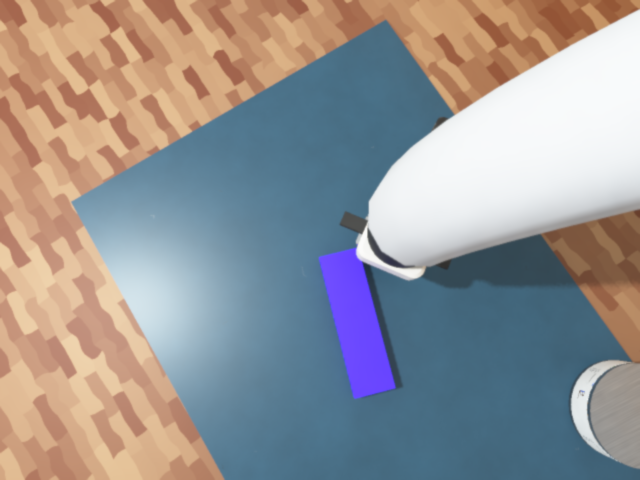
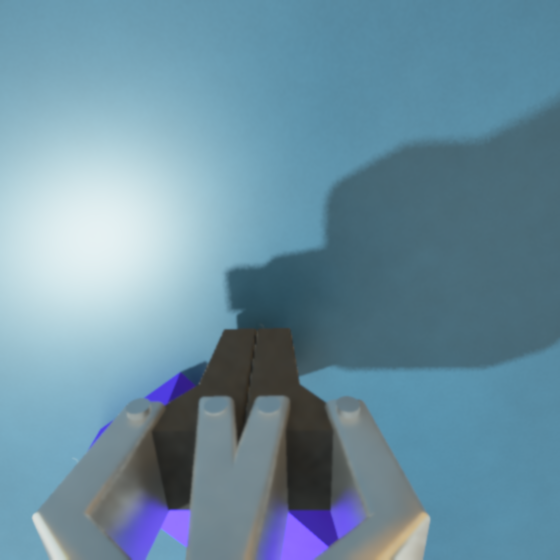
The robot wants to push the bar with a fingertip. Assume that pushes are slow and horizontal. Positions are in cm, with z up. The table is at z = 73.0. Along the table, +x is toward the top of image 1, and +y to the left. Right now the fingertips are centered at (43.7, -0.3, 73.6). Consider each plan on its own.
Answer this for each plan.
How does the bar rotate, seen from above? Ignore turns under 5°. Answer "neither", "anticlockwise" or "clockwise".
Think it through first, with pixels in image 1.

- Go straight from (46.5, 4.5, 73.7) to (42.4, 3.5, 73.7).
Center of mass: (355, 321)
Path: (333, 222) to (344, 265)
Looking along the push, its line passes 0.3 cm left of the center of mass.
That leaves almost no lever to turn it.
Answer: neither

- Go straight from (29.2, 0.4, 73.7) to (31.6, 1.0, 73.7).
Center of mass: (355, 321)
Path: (379, 411) to (372, 384)
Looking along the push, its line passes 0.1 cm right of the center of mass.
That leaves almost no lever to turn it.
Answer: neither
